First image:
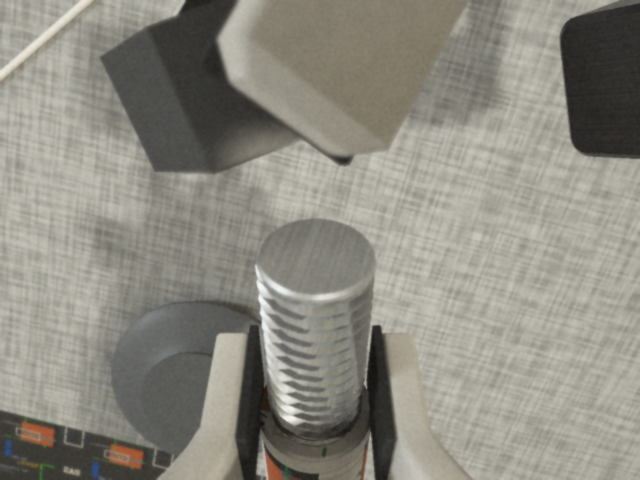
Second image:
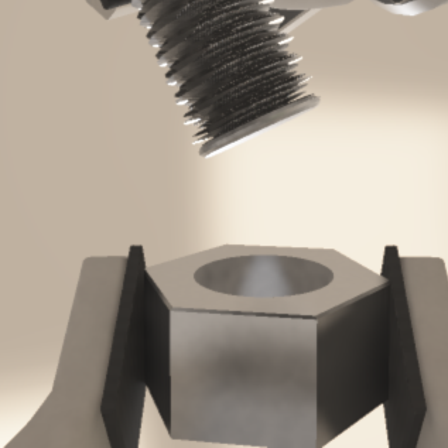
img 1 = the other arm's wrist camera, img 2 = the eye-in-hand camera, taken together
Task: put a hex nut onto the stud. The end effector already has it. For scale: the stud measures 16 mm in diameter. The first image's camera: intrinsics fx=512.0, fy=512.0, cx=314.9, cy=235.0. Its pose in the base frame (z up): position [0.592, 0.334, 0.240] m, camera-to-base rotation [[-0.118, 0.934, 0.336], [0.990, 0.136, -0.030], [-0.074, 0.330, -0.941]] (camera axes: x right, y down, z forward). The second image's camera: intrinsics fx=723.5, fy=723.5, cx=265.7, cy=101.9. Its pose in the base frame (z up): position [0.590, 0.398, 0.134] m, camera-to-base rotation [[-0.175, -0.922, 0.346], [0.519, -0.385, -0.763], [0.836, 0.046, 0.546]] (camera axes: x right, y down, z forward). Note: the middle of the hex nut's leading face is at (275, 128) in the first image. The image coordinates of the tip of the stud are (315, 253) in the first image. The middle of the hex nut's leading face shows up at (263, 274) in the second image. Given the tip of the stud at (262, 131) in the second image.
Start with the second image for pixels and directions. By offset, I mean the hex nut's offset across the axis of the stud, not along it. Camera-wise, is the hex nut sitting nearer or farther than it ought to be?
farther
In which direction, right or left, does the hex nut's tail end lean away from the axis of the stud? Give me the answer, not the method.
Left
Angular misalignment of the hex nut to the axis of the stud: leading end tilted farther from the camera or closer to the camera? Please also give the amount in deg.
Closer, 9°
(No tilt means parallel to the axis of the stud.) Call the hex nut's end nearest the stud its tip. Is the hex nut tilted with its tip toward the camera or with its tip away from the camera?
It's tilted 9° with its tip toward the camera.
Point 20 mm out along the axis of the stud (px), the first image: (316, 109)
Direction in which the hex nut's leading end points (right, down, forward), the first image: [0.33, 0.87, 0.36]
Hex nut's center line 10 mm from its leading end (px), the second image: (263, 357)
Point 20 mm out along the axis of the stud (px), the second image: (335, 290)
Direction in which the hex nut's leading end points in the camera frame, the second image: [0.00, -1.00, -0.06]
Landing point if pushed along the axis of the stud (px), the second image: (210, 155)
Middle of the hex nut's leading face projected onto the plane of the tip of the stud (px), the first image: (280, 228)
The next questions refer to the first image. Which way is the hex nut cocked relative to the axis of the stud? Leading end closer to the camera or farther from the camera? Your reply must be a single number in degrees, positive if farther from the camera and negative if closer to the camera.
-18
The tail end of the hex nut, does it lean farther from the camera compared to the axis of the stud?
Yes
